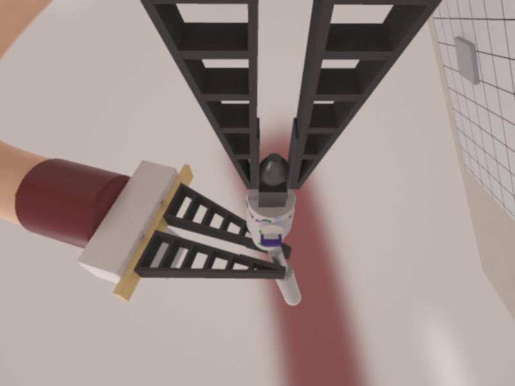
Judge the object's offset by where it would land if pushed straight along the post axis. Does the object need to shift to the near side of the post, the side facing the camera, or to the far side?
near

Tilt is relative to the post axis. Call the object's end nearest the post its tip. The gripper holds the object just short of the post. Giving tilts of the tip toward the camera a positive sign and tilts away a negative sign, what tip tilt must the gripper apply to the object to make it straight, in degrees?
+4°

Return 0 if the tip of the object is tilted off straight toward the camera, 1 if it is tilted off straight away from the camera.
1

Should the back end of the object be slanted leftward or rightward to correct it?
It should be slanted leftward.

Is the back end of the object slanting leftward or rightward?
It slants rightward.

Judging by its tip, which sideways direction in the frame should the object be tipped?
Right
